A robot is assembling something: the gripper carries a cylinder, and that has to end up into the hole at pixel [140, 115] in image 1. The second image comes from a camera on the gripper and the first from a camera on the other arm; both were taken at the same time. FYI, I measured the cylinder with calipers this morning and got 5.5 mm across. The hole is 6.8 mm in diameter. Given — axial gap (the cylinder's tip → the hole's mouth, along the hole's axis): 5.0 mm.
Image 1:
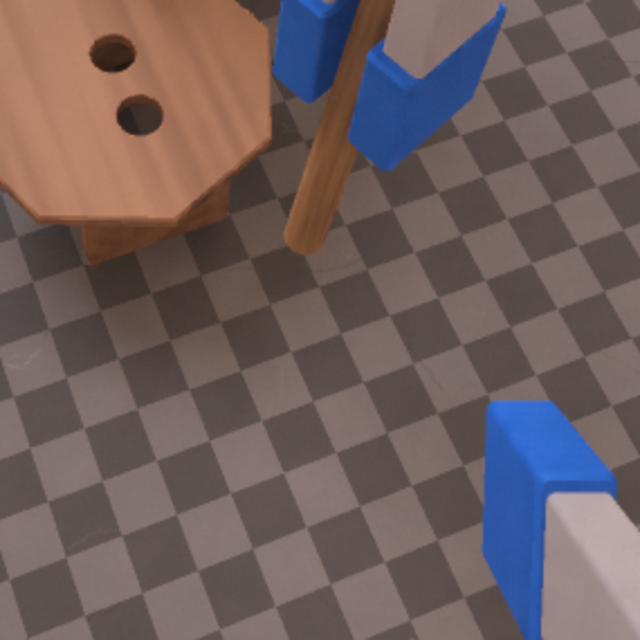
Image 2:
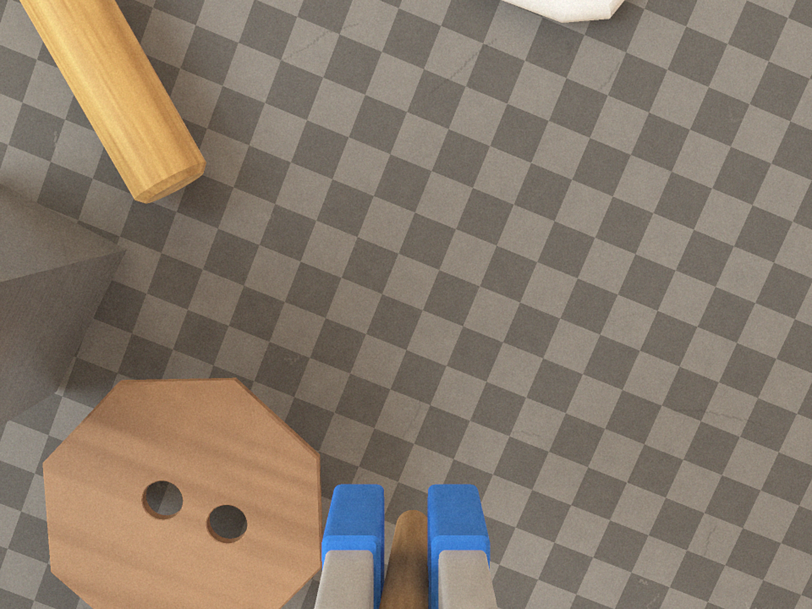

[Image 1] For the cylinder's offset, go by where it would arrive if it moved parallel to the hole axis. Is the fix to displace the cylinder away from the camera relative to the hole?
Yes
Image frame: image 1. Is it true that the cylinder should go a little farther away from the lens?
Yes
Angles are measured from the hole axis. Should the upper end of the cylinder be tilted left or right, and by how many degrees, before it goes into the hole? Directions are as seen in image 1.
Left, 6 degrees
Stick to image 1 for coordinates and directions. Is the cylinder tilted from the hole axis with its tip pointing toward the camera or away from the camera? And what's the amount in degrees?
Toward, 9 degrees
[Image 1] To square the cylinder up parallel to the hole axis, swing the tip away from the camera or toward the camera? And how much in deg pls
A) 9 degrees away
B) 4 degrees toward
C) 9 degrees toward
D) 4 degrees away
A
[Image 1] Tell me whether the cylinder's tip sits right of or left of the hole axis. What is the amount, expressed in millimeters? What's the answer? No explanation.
Right, 23.9 mm
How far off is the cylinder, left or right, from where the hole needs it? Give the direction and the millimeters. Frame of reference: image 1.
23.9 mm right
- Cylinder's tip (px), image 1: (304, 237)
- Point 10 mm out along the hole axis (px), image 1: (138, 78)
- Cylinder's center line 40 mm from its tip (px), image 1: (374, 36)
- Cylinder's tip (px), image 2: (412, 526)
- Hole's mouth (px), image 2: (227, 524)
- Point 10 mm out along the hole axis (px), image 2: (214, 548)
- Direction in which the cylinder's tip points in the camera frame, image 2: [0.03, 0.04, 1.00]
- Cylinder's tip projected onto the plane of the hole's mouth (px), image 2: (412, 515)
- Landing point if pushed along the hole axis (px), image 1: (300, 252)
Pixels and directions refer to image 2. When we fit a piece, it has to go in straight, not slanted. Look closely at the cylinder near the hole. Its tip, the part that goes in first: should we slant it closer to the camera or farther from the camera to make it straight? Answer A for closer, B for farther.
A
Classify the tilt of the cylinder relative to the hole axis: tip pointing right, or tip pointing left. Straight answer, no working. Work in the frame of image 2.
Right
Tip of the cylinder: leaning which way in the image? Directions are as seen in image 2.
Right
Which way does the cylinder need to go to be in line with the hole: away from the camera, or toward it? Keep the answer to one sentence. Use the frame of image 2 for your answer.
It needs to go away from the camera.
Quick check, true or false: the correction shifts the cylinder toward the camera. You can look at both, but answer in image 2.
False
